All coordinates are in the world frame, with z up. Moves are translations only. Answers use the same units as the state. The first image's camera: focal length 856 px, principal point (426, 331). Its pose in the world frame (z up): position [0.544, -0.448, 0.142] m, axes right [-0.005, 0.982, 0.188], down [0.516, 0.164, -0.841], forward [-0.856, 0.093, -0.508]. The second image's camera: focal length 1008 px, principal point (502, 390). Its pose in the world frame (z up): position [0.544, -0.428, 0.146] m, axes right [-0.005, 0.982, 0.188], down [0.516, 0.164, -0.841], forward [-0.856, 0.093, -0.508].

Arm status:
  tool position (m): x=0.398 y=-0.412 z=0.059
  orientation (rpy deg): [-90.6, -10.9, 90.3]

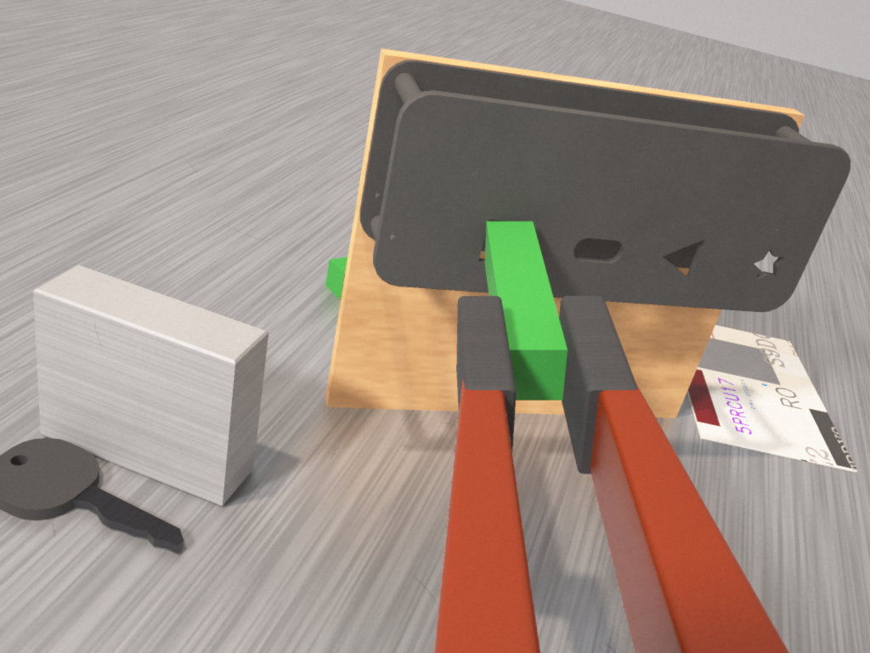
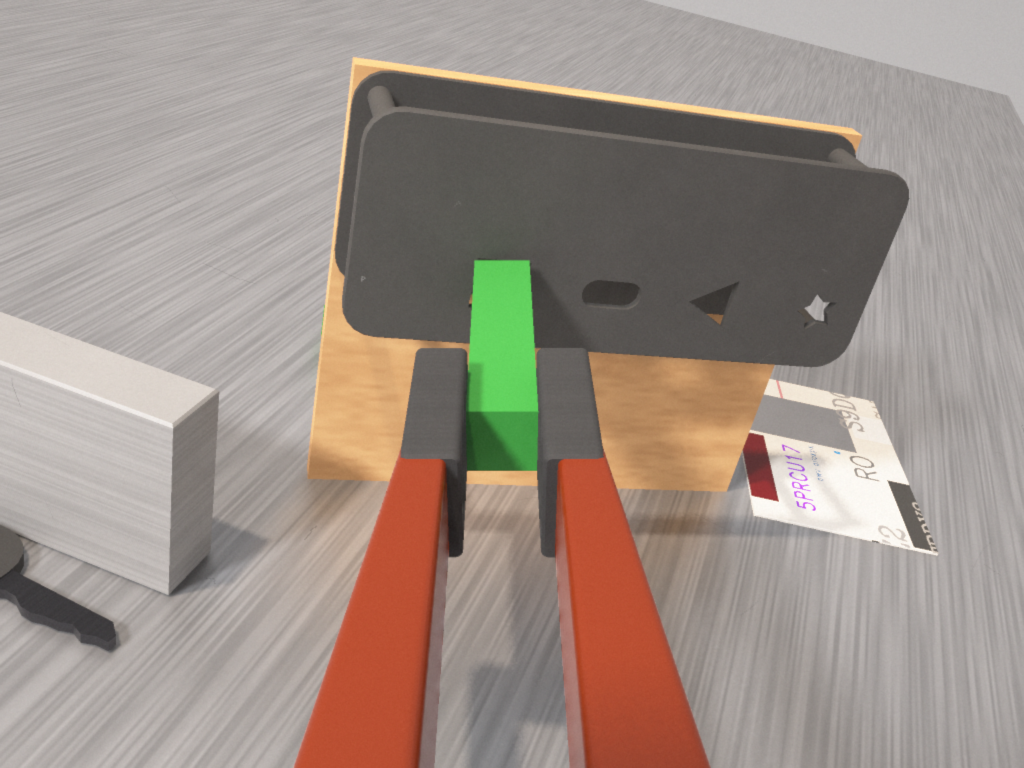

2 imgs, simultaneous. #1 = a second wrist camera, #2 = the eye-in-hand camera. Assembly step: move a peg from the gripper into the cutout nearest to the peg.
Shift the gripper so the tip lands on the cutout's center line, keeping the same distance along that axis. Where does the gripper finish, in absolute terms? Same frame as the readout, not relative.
x=0.398 y=-0.412 z=0.058
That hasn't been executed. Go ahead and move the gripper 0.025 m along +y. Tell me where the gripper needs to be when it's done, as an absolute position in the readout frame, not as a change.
x=0.398 y=-0.387 z=0.059
